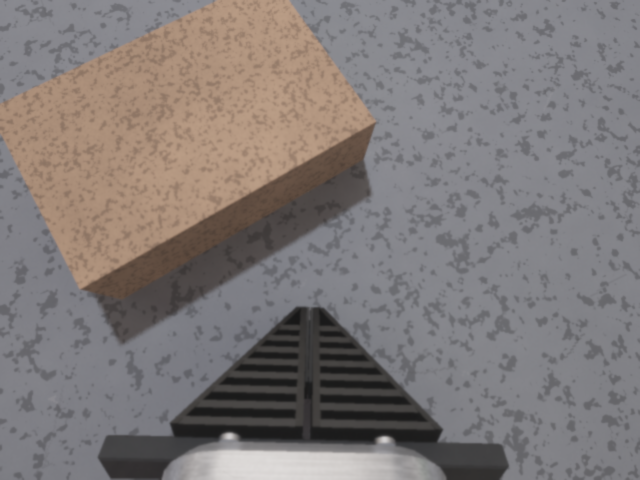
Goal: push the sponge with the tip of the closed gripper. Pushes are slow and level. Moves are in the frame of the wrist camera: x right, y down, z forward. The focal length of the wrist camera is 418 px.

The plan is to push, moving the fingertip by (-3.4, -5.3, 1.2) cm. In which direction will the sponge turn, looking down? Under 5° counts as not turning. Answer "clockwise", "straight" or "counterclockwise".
straight

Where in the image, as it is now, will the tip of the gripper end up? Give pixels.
(215, 162)

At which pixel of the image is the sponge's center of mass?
(196, 136)

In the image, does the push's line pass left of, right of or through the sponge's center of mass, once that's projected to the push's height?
Through it

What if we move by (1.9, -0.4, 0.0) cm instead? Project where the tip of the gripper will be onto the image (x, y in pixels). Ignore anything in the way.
(365, 305)
